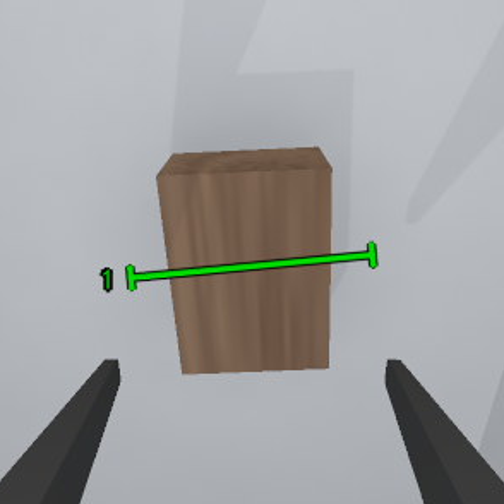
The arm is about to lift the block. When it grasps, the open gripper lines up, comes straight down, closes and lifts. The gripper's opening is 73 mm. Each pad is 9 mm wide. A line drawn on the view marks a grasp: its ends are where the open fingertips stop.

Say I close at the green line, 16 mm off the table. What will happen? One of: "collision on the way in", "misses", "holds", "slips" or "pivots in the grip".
holds
